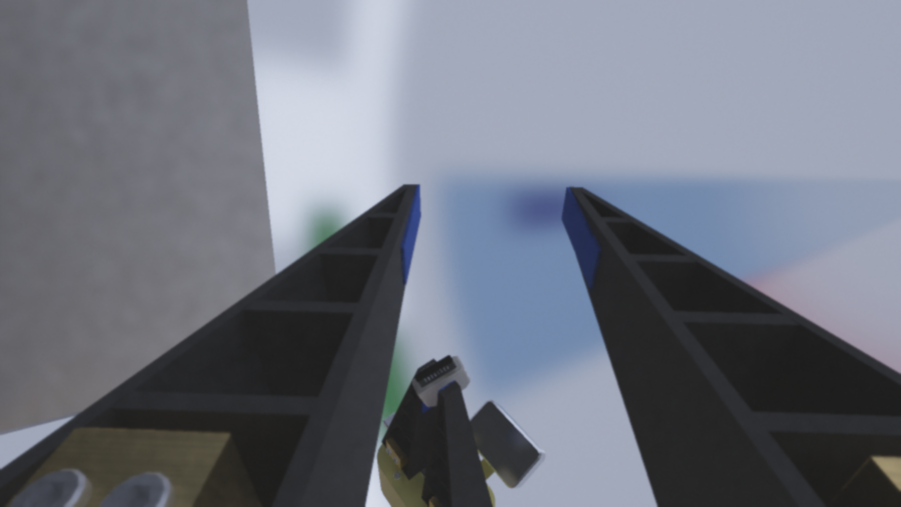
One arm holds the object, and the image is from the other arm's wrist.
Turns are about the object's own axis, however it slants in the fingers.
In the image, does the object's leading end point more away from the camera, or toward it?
Toward
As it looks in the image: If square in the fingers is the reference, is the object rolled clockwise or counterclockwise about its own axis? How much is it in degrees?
14° clockwise
